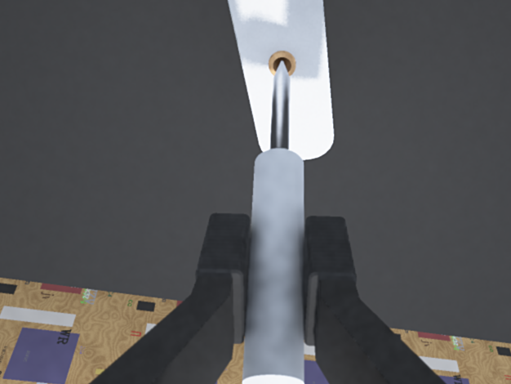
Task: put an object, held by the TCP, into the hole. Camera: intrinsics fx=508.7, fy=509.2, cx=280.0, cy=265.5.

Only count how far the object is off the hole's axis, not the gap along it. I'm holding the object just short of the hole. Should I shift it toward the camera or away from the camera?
I should shift it away from the camera.
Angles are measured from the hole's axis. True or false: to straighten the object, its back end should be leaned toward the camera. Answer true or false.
true
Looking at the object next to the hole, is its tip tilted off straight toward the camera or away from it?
Its tip is tilted off toward the camera.
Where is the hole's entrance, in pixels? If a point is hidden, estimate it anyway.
(282,65)
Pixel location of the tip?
(282,61)
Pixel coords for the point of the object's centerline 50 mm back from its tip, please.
(278,199)
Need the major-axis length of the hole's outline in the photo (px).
18 px
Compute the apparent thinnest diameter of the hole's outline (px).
17 px
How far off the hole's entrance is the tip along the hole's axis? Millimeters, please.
5.0 mm
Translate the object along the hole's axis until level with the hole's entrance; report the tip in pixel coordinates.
(282,53)
